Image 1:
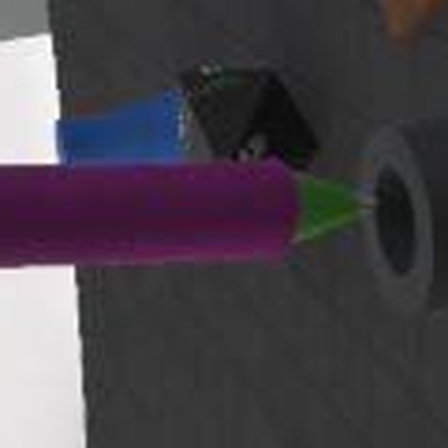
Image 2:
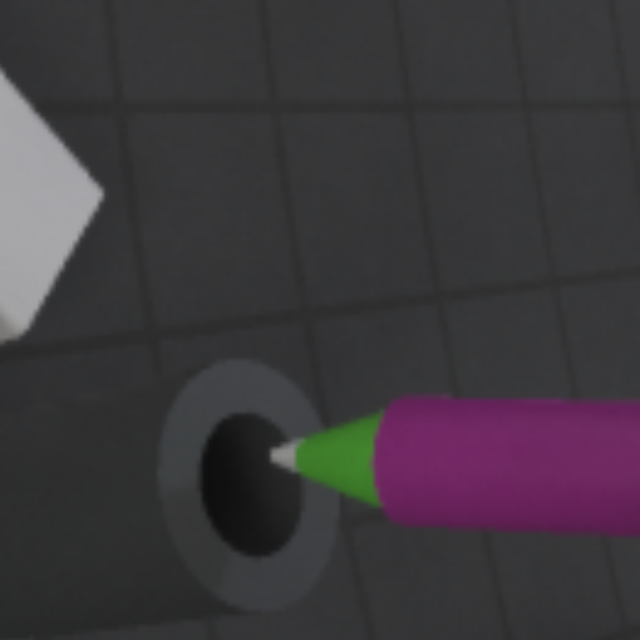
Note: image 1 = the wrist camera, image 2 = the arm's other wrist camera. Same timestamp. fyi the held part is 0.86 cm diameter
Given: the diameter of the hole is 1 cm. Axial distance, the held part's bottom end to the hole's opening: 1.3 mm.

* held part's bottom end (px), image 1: (375, 203)
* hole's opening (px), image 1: (394, 221)
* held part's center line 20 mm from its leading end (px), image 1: (190, 210)
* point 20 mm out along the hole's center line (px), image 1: (194, 260)
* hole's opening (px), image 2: (252, 484)
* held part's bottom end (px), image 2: (273, 455)
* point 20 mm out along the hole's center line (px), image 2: (451, 448)
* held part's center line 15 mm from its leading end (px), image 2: (451, 462)
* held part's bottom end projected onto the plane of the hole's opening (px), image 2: (261, 457)
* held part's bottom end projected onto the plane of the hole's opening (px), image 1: (387, 201)
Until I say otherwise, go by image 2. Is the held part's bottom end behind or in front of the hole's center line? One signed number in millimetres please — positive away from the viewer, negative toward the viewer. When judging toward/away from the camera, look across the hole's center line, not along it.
1.4
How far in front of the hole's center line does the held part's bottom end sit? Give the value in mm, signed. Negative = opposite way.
-1.4
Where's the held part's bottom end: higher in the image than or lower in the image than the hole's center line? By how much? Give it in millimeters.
1.7 mm higher
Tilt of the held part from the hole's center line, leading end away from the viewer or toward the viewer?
toward
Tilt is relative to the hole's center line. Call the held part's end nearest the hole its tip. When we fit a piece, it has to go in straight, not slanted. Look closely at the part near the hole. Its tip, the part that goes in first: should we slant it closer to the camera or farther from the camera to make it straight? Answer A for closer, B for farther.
B
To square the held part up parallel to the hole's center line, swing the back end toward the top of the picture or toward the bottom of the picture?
up
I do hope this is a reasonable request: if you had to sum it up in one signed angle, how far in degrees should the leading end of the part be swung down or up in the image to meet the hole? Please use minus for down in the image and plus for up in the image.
-10.2°
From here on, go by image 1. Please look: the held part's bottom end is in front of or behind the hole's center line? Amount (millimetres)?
1.0 mm behind
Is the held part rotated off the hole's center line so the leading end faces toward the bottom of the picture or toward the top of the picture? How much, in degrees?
6.7° down
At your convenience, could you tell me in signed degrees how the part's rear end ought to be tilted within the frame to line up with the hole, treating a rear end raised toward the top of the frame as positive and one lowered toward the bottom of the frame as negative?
-6.7°
